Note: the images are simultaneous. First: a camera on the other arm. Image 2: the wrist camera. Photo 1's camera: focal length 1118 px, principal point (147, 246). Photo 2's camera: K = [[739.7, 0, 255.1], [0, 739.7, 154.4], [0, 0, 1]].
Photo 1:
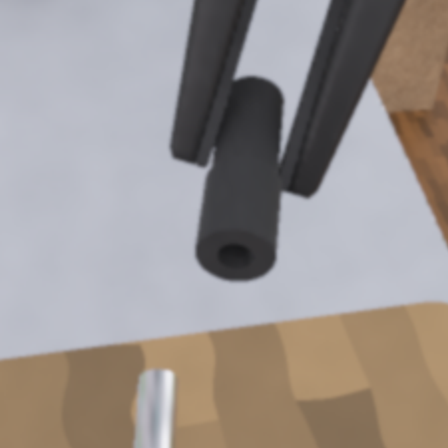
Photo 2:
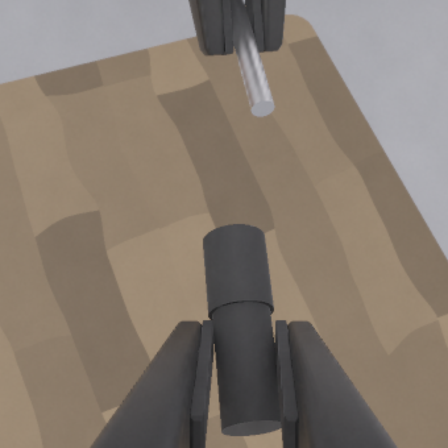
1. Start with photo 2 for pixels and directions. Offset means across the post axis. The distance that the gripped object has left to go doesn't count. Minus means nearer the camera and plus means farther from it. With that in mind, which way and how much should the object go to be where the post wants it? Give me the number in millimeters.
-4.6 mm
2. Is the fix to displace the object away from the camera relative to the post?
No
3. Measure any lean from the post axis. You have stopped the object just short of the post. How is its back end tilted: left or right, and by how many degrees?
Left, 6.0°
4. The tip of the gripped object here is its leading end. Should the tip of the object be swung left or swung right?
It should be swung left.
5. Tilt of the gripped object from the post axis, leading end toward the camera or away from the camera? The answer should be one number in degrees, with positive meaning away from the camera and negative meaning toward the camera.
-4.0
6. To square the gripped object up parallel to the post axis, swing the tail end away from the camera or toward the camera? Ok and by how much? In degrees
4.0 degrees toward
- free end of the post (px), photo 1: (158, 379)
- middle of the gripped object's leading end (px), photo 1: (235, 256)
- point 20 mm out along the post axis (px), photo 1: (166, 254)
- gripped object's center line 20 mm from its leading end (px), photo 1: (245, 163)
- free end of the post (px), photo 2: (262, 108)
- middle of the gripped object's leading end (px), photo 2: (233, 237)
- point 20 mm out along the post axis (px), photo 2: (284, 185)
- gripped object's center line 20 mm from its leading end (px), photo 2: (243, 338)
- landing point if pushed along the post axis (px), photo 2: (211, 135)
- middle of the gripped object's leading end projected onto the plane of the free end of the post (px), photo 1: (233, 413)
